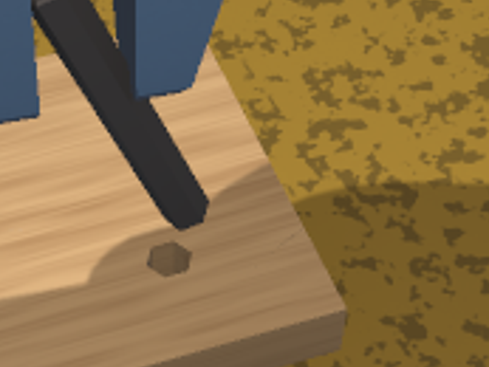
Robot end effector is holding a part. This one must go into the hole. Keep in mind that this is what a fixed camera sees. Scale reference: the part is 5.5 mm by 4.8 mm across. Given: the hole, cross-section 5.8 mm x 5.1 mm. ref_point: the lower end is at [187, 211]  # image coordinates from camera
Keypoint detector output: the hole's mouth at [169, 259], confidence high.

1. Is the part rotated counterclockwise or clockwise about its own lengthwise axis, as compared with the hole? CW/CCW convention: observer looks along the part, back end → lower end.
clockwise

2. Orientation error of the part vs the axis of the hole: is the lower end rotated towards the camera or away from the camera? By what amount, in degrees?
away, 11°

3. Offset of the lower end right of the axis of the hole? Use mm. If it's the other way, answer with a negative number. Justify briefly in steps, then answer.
Lower end at [187, 211], hole at [169, 259]
Gap along the axis ≈ 11.7 mm
Pushed straight in, it lands at [186, 277]
Its miss has a component of 17.4 px right
Scale that way ≈ 8.32 px/mm
Offset = 17.4 / 8.32 = 2.1 mm
Answer: 2.1

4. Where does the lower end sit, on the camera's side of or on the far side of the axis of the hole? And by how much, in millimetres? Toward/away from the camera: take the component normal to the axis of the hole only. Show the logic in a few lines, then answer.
Lower end at [187, 211], hole at [169, 259]
Gap along the axis ≈ 11.7 mm
Pushed straight in, it lands at [186, 277]
Its miss has a component of 18.7 px towards the camera
Scale that way ≈ 6.43 px/mm
Offset = 18.7 / 6.43 = 2.9 mm
Answer: camera's side, 2.9 mm

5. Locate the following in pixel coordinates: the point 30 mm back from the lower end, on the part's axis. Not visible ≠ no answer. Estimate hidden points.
[93, 60]

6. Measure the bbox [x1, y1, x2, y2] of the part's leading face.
[166, 191, 209, 231]

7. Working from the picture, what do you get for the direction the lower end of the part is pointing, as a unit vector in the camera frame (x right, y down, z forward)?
[0.38, 0.34, 0.86]

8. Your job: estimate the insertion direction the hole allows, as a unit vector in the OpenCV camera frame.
[0.05, 0.52, 0.85]

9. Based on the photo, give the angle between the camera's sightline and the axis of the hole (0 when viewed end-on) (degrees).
40°
